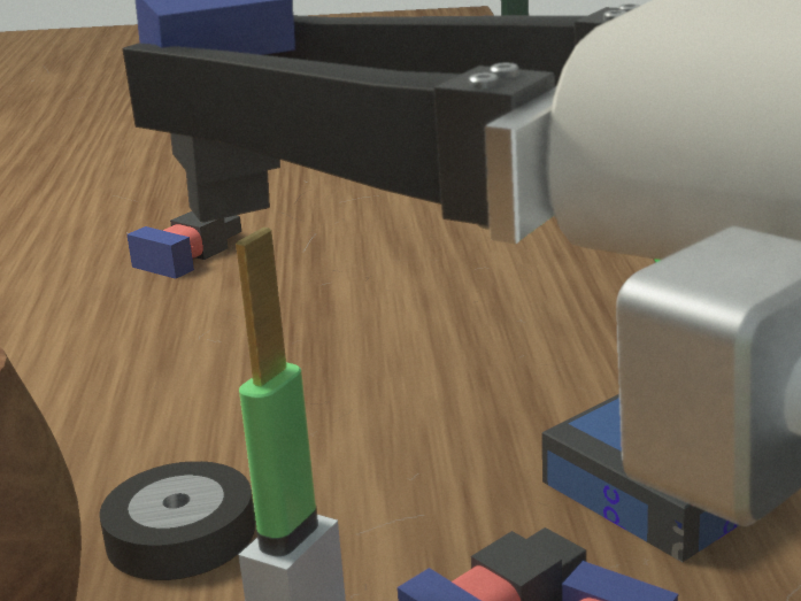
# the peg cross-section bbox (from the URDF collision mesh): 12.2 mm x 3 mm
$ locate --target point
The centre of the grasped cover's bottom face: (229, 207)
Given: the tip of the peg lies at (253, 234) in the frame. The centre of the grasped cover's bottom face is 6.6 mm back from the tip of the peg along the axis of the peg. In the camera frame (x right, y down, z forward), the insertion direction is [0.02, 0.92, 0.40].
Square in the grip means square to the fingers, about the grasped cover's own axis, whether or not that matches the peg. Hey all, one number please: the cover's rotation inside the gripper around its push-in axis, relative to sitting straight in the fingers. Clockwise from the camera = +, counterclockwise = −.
31°
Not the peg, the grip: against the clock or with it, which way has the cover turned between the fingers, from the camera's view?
with
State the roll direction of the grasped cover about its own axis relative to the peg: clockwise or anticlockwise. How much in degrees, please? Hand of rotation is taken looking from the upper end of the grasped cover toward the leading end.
clockwise, 33°
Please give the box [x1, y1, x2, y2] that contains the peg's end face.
[237, 226, 268, 242]
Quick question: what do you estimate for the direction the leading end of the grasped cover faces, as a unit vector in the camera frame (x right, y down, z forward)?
[-0.06, 0.85, 0.52]
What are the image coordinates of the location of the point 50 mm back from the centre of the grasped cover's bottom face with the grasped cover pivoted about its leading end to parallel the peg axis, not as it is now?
(206, 17)
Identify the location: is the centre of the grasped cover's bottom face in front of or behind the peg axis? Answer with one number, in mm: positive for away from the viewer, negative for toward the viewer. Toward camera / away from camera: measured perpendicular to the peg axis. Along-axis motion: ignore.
3.8
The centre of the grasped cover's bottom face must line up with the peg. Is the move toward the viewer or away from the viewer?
toward
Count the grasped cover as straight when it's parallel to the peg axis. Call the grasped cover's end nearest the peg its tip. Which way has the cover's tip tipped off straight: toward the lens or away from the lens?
Away from the lens, by 9°.
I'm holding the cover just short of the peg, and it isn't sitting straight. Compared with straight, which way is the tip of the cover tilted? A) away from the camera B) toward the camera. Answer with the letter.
A
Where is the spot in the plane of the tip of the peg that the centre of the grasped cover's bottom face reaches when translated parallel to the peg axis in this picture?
(232, 231)
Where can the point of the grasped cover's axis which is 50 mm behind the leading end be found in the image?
(215, 25)
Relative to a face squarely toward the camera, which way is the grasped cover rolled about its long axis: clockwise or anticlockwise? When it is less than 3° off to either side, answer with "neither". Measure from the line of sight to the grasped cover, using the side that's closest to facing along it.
anticlockwise
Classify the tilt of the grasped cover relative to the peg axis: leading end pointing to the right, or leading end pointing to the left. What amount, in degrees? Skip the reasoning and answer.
left, 2°
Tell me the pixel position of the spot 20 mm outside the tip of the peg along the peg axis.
(245, 161)
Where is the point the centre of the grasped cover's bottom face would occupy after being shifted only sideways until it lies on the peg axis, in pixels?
(250, 210)
